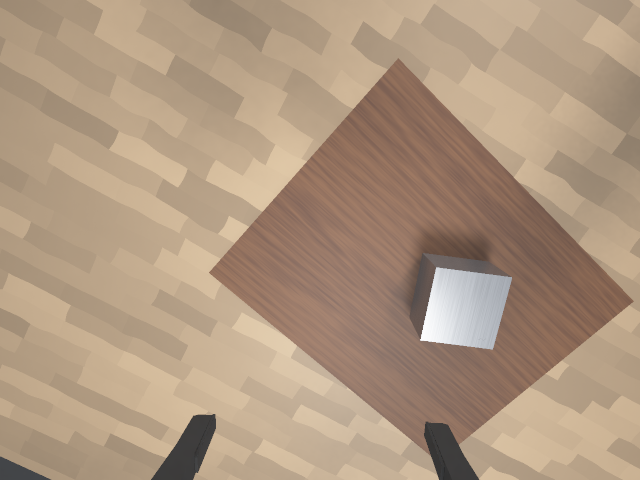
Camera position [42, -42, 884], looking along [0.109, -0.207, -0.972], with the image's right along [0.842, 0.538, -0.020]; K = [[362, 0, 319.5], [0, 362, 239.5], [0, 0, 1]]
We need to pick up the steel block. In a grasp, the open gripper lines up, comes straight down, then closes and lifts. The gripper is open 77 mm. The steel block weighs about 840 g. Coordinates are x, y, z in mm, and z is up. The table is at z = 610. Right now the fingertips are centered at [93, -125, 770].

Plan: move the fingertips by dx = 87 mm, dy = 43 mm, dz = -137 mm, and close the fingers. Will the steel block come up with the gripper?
Yes

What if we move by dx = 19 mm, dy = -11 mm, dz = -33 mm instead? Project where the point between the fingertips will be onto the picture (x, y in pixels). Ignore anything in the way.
[342, 408]

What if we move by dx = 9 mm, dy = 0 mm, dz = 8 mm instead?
[340, 453]

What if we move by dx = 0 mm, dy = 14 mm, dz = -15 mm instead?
[338, 373]
